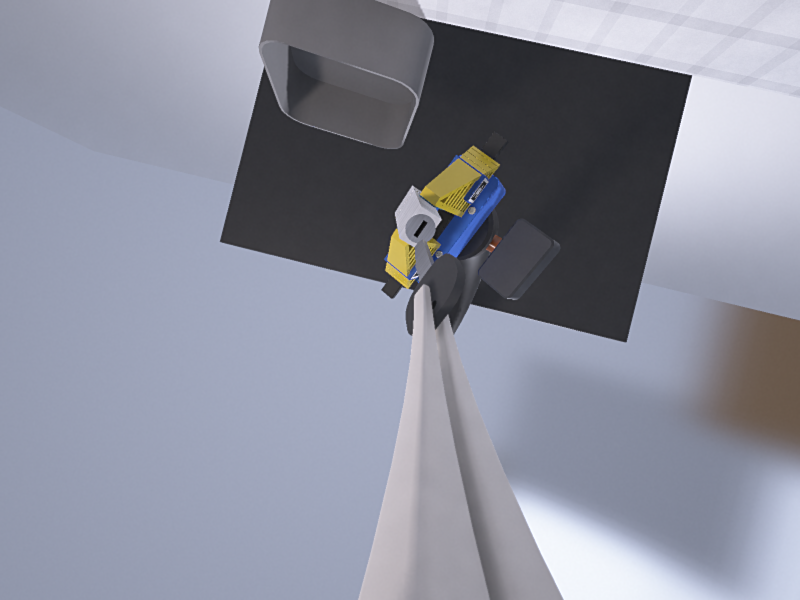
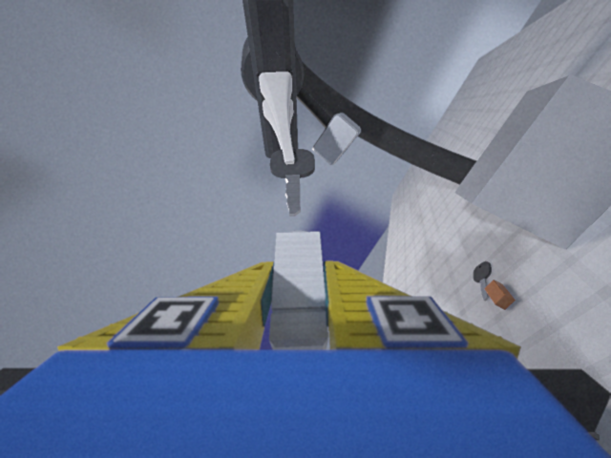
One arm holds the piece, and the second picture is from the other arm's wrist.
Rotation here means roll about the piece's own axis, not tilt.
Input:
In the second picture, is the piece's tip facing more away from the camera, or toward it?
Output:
toward
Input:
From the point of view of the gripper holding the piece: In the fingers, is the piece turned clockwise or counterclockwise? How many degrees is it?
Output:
0°
